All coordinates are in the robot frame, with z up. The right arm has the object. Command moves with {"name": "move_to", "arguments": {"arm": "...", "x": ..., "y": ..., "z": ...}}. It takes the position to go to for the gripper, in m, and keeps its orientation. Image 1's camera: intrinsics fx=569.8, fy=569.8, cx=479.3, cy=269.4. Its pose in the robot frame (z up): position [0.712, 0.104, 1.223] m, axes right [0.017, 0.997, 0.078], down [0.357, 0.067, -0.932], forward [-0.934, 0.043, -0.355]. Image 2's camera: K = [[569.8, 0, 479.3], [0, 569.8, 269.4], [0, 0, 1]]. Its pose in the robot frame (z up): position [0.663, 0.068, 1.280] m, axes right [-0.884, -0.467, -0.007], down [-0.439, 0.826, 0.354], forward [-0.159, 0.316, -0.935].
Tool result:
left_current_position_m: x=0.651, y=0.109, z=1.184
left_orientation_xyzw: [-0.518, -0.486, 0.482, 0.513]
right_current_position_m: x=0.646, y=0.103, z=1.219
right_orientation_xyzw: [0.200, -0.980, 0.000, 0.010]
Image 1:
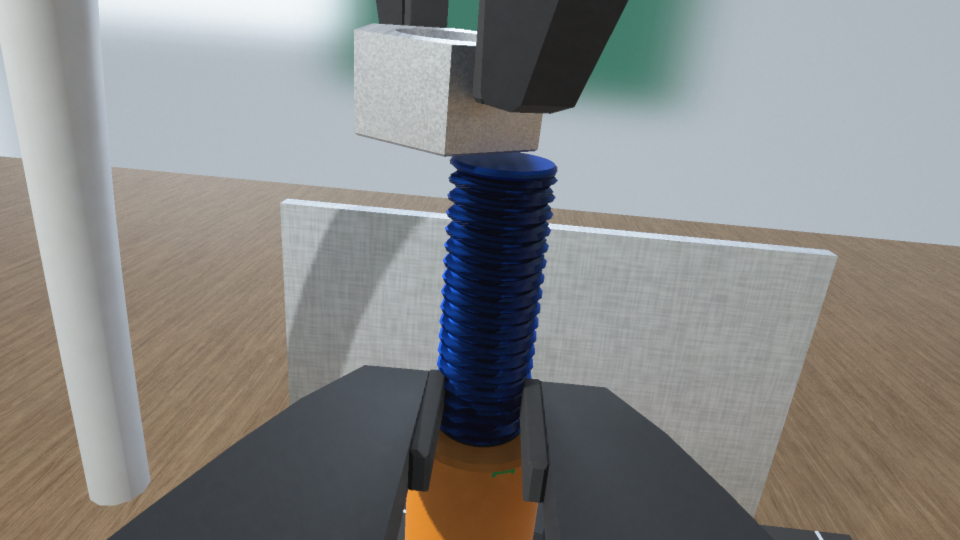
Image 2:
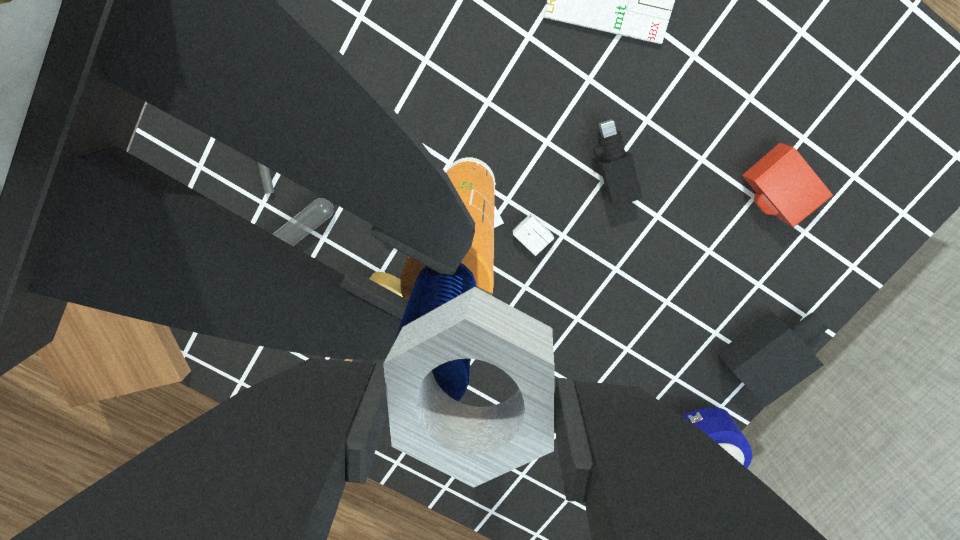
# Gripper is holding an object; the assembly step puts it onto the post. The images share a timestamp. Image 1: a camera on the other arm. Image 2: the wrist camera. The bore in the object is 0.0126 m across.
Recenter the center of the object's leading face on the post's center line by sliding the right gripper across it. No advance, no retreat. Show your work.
Now at x=0.646, y=0.103, z=1.219
Move by x=0.005, y=0.006, z=0.000
x: 0.646 + 0.005 = 0.651
y: 0.103 + 0.006 = 0.109
z: 1.219 + 0.000 = 1.219
Answer: {"name": "move_to", "arguments": {"arm": "right", "x": 0.651, "y": 0.109, "z": 1.219}}
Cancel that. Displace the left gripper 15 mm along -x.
{"name": "move_to", "arguments": {"arm": "left", "x": 0.636, "y": 0.109, "z": 1.184}}
